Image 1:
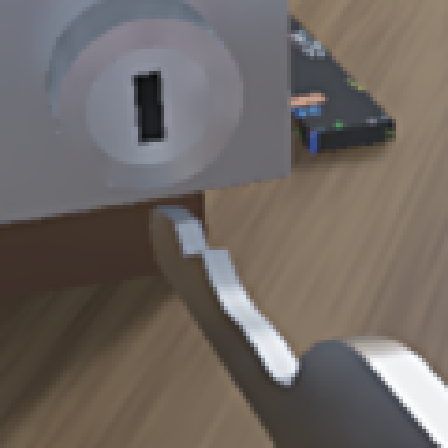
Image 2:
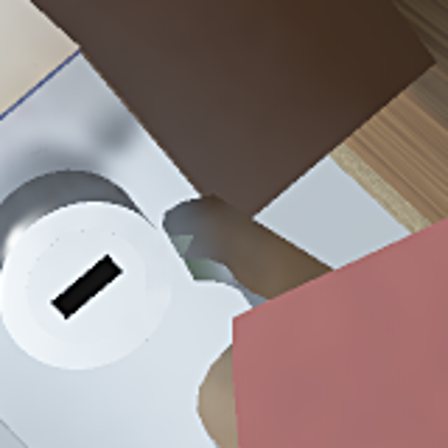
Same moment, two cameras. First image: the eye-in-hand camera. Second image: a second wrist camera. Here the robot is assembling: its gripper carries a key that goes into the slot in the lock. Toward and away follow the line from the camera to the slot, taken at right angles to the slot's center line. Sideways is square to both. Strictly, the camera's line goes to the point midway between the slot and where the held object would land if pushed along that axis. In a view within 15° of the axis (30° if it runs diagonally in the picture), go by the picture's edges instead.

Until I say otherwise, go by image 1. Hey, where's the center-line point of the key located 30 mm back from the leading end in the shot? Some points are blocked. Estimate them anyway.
[284, 391]
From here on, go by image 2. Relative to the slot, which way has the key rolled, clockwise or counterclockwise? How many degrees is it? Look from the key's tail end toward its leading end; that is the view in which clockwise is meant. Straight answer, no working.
clockwise, 11.4 deg
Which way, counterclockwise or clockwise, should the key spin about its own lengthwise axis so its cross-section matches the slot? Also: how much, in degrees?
counterclockwise, 11.4 deg
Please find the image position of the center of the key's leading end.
[179, 216]
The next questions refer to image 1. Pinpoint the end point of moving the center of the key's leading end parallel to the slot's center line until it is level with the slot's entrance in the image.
[159, 210]
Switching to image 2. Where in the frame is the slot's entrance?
[86, 286]
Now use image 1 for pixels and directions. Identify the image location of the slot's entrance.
[149, 107]
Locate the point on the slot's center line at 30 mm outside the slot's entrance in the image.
[220, 248]
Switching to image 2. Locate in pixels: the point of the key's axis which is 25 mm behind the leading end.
[271, 285]
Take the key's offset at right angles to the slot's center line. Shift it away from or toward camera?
Away
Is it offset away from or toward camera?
Toward
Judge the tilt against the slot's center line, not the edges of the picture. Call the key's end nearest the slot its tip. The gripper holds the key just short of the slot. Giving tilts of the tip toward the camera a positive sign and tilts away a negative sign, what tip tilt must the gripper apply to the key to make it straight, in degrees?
+9.4°
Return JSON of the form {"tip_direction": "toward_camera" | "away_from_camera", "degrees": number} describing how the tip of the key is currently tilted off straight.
{"tip_direction": "away_from_camera", "degrees": 9.4}
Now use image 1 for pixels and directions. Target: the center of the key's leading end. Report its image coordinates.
[161, 216]
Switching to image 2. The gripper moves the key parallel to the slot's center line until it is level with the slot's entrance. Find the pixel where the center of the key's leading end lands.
[174, 211]
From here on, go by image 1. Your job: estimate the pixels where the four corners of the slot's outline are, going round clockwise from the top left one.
[132, 74], [160, 69], [166, 140], [138, 144]
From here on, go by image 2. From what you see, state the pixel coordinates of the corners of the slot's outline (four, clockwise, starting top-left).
[50, 302], [107, 253], [123, 271], [66, 319]
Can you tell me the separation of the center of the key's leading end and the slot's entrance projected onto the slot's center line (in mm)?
2 mm
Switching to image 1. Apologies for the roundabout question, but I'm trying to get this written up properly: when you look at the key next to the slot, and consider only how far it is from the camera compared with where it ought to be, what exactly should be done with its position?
Move it closer to the camera
